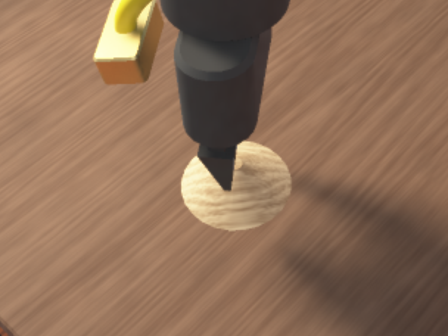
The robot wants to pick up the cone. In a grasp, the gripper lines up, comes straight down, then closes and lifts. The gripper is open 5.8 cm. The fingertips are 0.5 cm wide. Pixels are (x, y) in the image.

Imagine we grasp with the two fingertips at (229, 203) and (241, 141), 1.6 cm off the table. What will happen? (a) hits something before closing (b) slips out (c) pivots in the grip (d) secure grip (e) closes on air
b
